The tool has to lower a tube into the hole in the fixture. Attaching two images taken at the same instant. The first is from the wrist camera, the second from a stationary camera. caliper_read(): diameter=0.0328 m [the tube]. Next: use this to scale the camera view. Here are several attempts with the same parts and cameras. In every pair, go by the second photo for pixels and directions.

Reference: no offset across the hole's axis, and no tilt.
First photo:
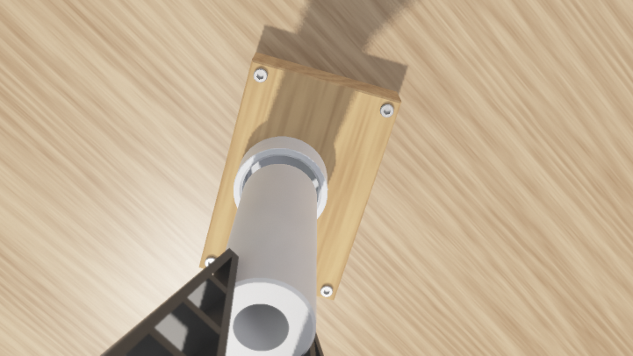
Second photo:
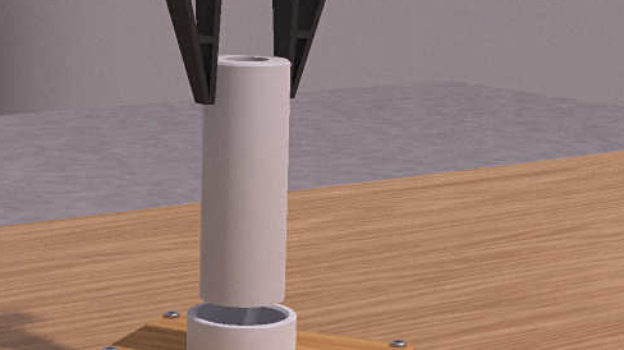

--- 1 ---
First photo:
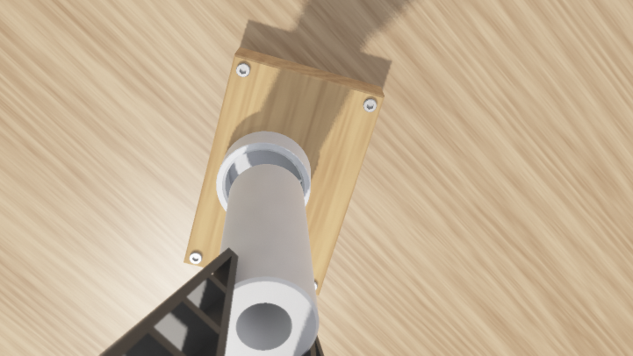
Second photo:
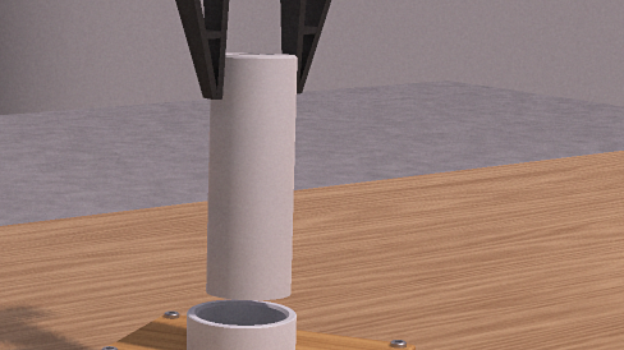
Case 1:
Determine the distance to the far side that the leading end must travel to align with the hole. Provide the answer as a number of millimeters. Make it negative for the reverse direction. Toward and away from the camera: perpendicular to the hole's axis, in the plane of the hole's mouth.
-1.7
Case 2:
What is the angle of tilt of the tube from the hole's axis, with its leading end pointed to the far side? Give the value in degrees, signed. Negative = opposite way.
-4

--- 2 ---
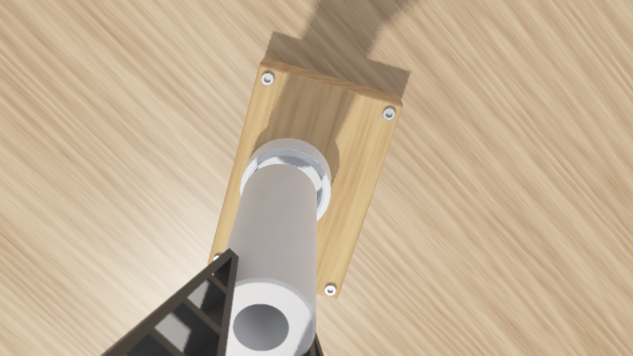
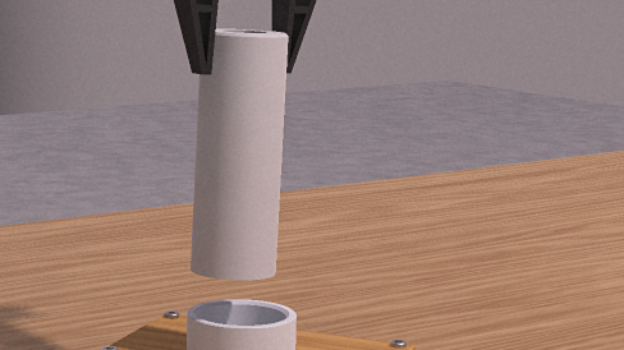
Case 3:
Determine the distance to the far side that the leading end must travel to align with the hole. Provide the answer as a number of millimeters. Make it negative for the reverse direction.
0.7
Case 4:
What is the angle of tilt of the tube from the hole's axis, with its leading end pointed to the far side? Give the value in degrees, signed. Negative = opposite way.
-2

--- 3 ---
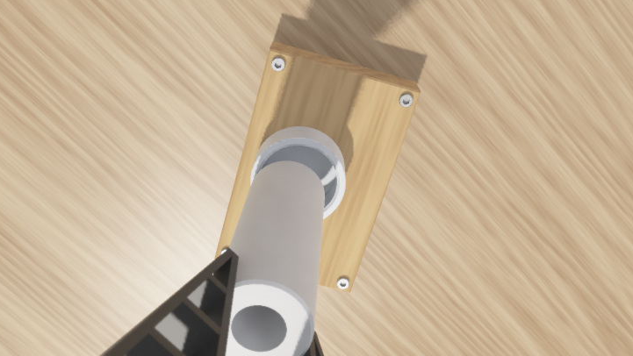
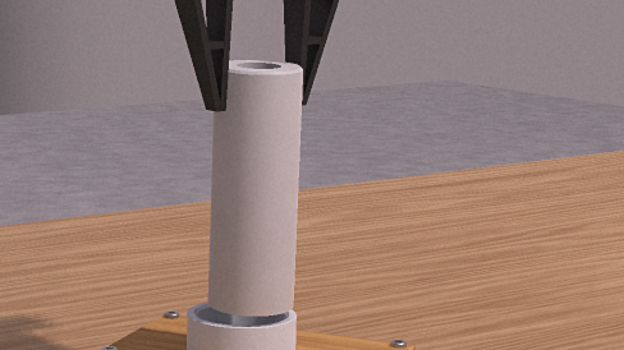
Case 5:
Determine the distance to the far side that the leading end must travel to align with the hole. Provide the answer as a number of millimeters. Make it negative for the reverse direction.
4.9
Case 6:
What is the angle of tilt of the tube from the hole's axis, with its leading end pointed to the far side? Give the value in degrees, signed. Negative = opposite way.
2

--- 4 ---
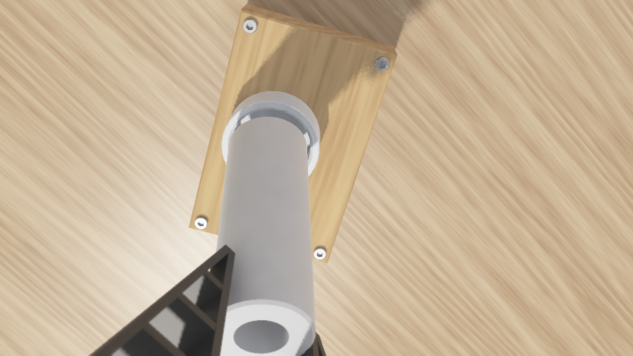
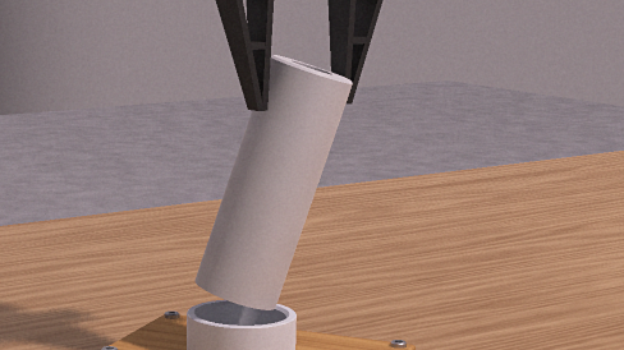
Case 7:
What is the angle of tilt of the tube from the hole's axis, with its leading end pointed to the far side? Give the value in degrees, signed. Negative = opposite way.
-2
